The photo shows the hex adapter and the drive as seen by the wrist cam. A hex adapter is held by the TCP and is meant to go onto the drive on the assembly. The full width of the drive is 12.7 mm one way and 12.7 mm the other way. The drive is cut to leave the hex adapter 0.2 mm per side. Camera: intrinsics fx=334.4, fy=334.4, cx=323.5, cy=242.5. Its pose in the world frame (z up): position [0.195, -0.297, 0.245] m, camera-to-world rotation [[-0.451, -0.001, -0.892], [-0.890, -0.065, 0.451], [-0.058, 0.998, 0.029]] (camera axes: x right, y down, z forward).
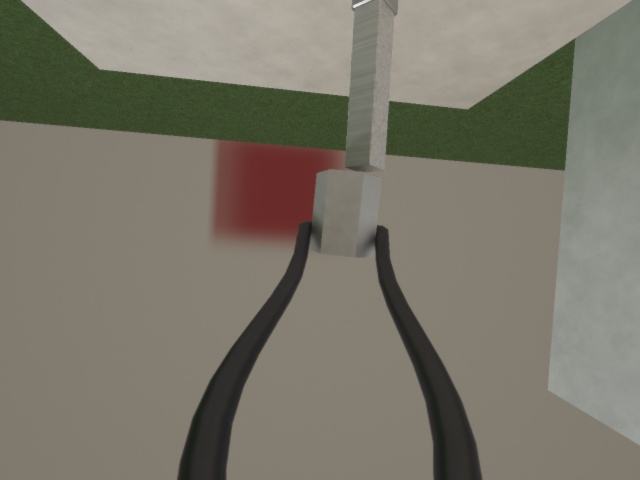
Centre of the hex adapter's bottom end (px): (348, 175)
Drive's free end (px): (364, 169)
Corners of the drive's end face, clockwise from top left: (343, 167), (370, 164), (385, 170), (359, 172)
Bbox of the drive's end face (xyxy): [343, 164, 385, 172]
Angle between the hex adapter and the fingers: 45°
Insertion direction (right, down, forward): [0.06, -1.00, -0.03]
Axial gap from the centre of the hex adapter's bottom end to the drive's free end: 3 mm
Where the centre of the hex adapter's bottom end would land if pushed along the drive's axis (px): (349, 168)
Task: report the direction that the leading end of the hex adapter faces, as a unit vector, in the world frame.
[0.00, -0.05, -1.00]
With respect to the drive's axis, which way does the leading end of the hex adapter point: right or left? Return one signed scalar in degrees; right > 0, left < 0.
2
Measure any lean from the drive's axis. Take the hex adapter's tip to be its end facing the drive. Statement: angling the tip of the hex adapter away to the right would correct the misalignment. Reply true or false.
false
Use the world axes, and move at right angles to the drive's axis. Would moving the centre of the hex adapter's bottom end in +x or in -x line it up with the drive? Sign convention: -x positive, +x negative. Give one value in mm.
2
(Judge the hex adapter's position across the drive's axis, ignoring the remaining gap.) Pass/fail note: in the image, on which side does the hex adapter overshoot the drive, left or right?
Left
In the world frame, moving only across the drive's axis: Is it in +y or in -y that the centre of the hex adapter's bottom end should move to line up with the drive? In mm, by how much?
-y, 6 mm
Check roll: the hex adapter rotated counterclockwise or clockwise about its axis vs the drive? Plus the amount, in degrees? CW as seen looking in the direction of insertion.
Clockwise, 29°
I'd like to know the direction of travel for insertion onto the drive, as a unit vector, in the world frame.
[0.00, 0.00, -1.00]
